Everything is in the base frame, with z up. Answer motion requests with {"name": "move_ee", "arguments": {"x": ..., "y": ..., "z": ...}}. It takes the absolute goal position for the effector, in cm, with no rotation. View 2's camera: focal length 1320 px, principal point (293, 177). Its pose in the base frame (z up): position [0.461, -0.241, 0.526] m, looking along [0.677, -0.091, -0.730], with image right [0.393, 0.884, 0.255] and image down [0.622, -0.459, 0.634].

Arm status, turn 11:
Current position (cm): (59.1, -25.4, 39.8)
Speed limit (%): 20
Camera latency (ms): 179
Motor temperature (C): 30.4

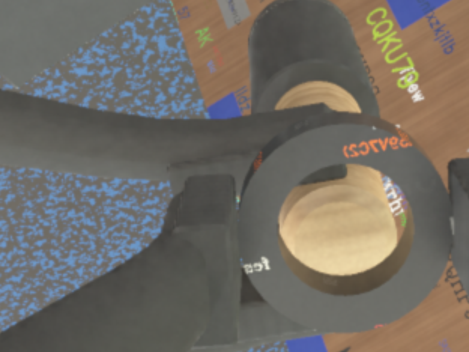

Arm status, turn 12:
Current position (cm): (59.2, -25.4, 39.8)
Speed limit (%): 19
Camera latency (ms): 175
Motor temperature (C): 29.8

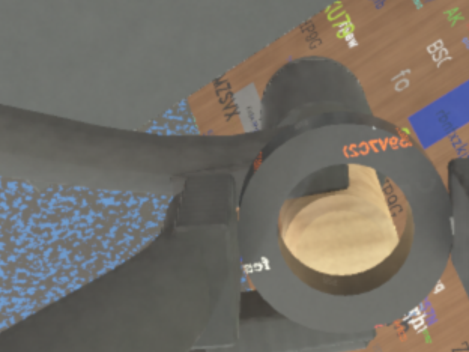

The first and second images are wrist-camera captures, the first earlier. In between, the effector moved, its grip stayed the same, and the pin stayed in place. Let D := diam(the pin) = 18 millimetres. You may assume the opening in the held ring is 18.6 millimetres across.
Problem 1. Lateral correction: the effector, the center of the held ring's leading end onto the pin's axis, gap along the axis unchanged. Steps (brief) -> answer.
Now at (59.2, -25.4, 39.8)
Move by (0.8, -0.4, 0.5)
x: 59.2 + 0.8 = 60.0
y: -25.4 - 0.4 = -25.8
z: 39.8 + 0.5 = 40.3
So: {"name": "move_ee", "arguments": {"x": 60.0, "y": -25.8, "z": 40.3}}
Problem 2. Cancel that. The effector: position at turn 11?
(59.1, -25.4, 39.8)
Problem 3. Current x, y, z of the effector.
(59.2, -25.4, 39.8)
